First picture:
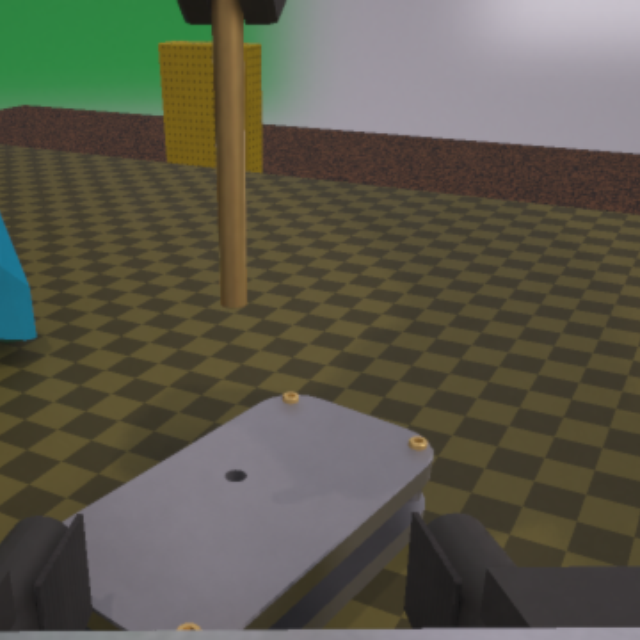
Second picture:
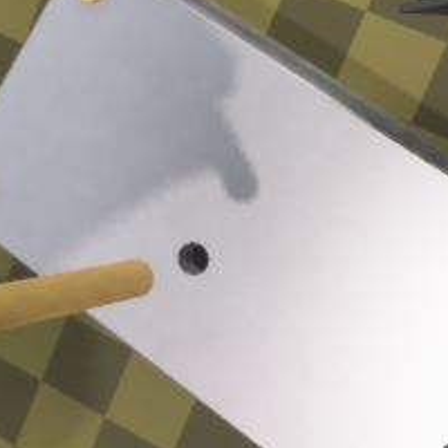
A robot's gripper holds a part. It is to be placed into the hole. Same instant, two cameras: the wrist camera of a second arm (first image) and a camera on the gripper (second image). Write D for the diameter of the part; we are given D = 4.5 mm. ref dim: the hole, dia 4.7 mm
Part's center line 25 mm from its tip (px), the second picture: (19, 302)
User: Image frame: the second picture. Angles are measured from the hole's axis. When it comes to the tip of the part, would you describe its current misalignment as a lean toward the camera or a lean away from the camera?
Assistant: Toward
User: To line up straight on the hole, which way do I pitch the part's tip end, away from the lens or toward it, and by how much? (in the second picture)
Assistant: Away from the lens, 6°
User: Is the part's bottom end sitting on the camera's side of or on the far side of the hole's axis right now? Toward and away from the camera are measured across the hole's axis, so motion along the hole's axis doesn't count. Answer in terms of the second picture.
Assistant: Camera's side
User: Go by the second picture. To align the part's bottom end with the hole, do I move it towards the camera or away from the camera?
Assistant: Away
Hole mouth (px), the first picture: (235, 475)
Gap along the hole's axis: 40 mm
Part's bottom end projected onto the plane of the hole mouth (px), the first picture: (239, 497)
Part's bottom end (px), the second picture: (137, 277)
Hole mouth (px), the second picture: (193, 258)
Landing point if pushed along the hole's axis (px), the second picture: (246, 249)
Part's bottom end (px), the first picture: (233, 305)
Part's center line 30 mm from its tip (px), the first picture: (229, 98)
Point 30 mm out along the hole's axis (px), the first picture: (231, 340)
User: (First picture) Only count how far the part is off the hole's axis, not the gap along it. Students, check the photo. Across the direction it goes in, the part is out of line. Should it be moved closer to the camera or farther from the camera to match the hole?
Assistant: Farther
